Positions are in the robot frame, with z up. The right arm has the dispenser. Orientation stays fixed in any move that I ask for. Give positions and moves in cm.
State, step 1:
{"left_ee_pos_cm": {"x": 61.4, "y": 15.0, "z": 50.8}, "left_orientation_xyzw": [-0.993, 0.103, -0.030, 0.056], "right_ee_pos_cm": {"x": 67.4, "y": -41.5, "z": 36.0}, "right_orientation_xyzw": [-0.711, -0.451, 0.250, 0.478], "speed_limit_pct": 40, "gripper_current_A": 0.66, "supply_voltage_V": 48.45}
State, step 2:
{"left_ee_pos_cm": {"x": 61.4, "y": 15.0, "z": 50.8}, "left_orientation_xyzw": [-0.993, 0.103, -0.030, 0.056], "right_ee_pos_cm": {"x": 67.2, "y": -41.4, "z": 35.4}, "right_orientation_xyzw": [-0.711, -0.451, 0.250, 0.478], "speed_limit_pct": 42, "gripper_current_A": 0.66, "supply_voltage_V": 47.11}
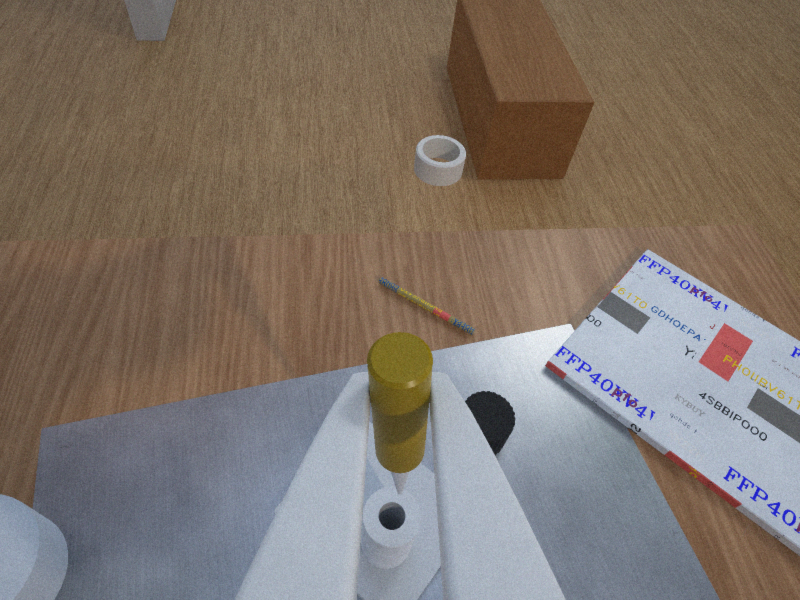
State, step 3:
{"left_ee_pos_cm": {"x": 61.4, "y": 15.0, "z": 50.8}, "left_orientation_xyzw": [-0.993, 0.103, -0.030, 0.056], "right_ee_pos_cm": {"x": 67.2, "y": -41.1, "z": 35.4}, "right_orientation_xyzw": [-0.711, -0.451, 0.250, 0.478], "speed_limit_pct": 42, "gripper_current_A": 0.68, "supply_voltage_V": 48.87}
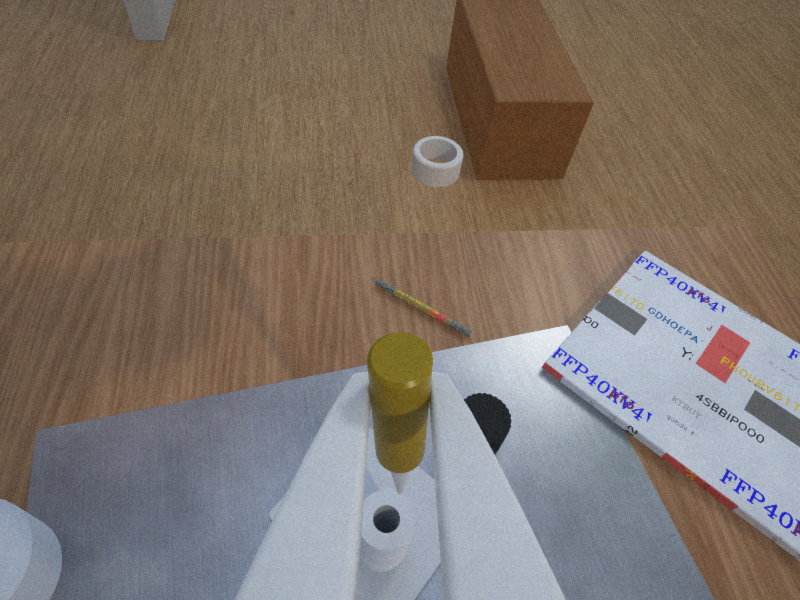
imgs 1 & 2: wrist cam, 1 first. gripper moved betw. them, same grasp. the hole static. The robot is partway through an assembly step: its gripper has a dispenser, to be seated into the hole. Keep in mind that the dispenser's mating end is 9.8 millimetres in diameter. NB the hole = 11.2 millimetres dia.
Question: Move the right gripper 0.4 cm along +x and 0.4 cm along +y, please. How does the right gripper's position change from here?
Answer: {"x": 0.4, "y": 0.4, "z": 0.0}
